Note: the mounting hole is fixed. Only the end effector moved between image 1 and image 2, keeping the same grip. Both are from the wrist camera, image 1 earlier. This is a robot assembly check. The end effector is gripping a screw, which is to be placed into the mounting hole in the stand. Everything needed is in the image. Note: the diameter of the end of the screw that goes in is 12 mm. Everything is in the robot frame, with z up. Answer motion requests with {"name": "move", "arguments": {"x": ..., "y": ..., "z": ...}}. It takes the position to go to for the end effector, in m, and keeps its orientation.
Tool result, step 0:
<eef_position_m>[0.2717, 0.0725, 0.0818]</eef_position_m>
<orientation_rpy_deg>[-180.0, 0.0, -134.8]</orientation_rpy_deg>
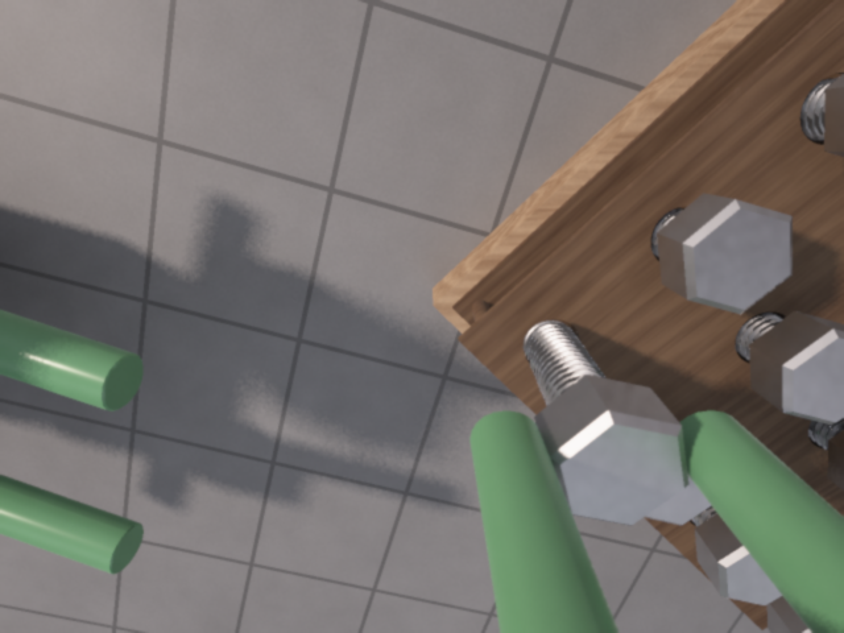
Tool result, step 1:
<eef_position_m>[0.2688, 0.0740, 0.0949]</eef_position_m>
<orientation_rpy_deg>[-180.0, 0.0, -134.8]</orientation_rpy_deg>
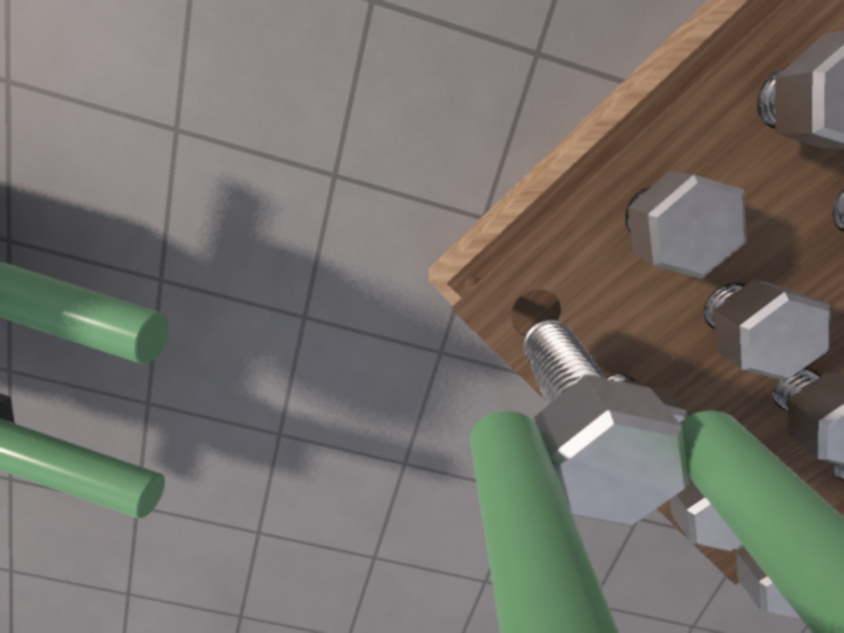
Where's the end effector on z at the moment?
0.0949
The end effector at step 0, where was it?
[0.2717, 0.0725, 0.0818]
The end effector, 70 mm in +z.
{"name": "move", "arguments": {"x": 0.2688, "y": 0.0740, "z": 0.1649}}
